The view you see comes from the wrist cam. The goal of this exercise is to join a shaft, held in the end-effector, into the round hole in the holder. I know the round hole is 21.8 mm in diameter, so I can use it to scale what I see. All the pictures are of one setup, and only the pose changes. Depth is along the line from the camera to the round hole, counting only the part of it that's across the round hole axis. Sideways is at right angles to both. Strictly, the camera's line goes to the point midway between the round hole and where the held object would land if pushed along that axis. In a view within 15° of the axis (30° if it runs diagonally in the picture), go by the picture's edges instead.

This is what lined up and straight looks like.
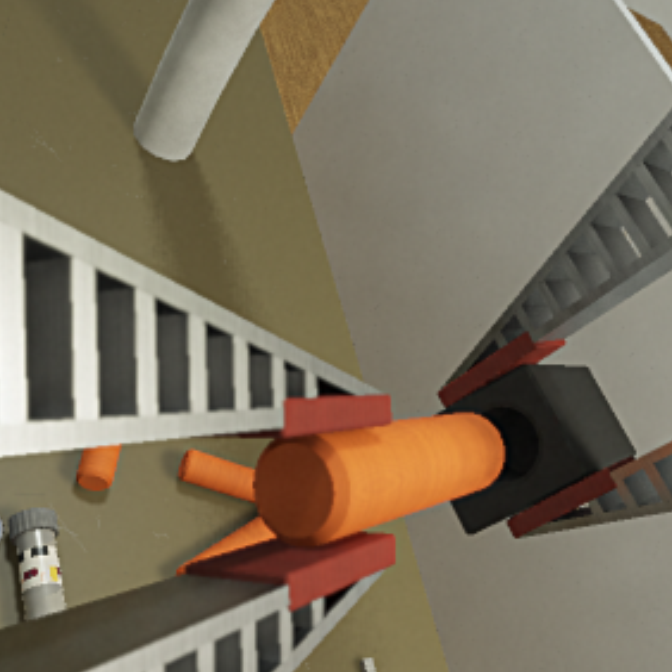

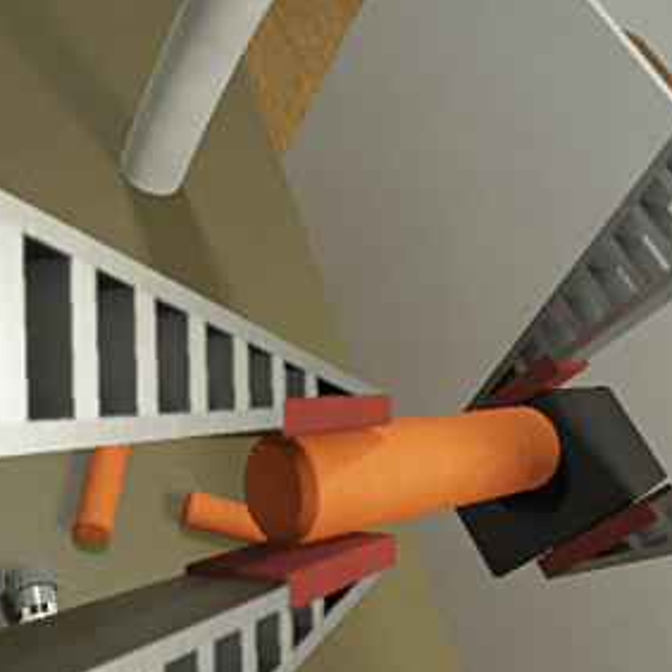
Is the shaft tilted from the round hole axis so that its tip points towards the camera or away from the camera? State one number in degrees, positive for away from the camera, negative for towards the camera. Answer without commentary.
-14.8
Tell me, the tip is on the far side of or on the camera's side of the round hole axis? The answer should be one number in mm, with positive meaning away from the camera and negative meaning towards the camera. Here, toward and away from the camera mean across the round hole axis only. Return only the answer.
-7.3
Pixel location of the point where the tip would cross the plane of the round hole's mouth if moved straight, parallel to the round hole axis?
(541, 443)

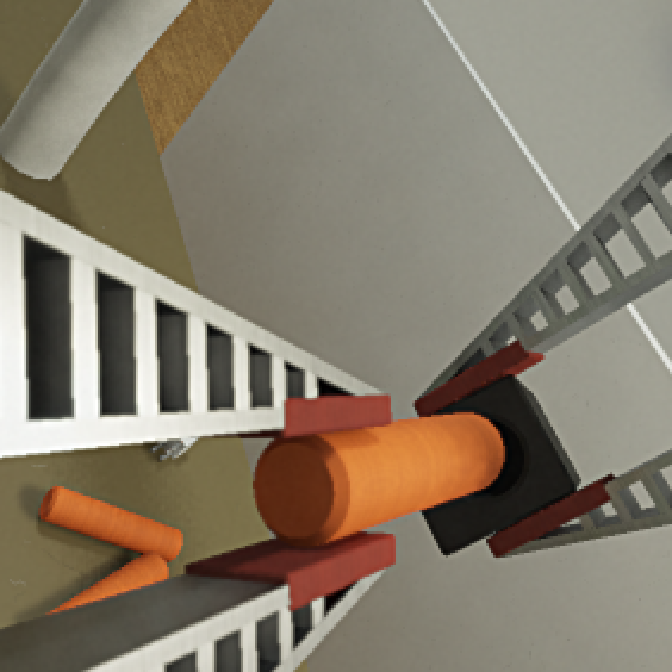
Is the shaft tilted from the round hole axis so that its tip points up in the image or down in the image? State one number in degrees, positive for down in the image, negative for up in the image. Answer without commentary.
-4.9
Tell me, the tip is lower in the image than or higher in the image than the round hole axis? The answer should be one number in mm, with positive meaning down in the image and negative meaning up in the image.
-1.8
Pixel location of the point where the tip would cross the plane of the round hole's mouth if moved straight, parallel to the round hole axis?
(475, 451)

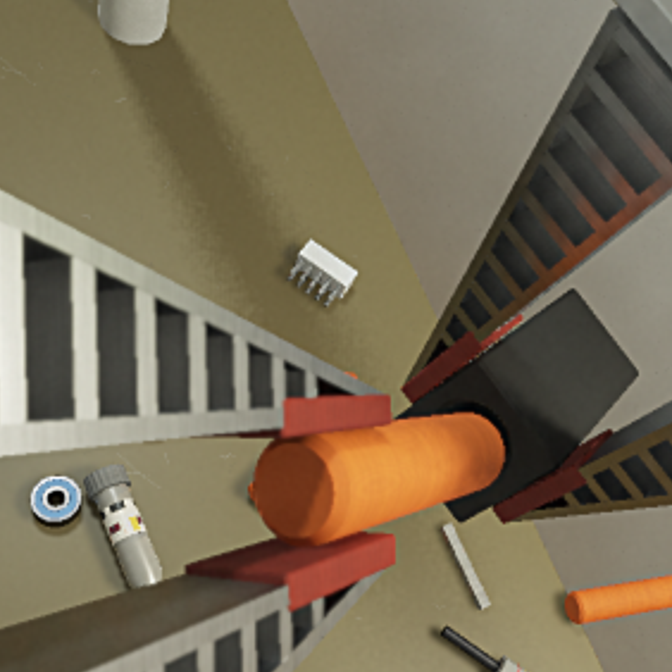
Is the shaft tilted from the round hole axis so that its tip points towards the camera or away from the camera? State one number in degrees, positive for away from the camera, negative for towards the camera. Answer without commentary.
18.2
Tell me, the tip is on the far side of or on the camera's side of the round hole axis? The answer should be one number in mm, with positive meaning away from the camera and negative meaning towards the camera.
-5.8
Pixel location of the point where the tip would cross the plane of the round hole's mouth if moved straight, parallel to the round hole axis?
(488, 434)

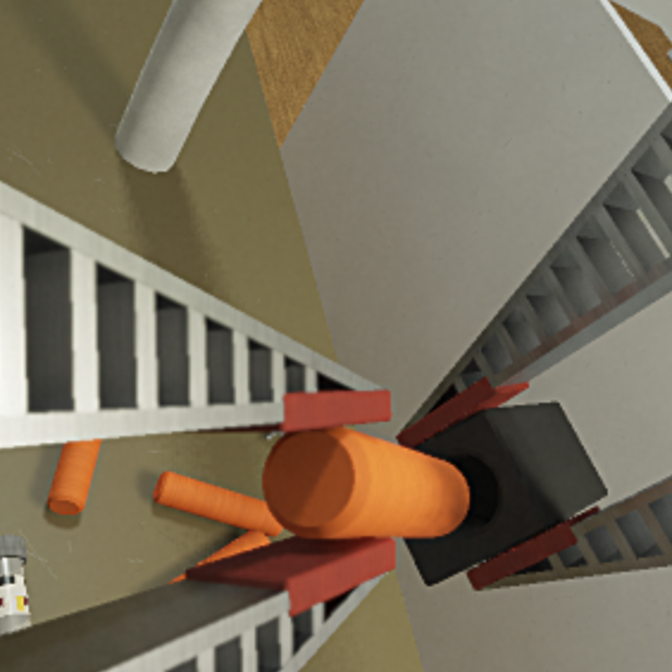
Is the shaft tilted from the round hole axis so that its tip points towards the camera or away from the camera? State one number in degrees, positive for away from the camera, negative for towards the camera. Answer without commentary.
12.0
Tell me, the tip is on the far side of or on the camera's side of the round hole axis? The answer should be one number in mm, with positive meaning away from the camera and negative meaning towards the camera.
2.9
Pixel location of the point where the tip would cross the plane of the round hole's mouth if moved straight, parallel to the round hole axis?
(449, 492)

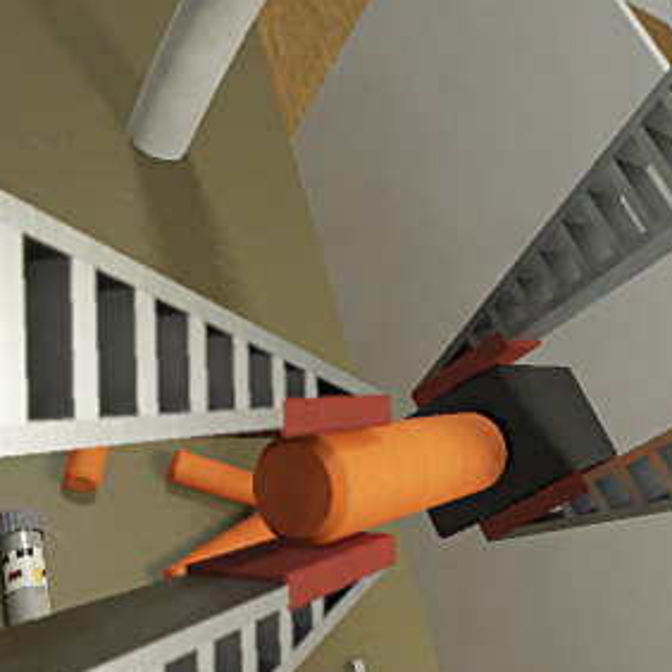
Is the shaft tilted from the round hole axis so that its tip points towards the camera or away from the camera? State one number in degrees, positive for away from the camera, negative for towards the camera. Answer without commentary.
0.0
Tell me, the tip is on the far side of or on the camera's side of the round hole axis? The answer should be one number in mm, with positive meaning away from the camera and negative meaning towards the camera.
-6.0
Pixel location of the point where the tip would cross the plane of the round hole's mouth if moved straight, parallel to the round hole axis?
(493, 446)
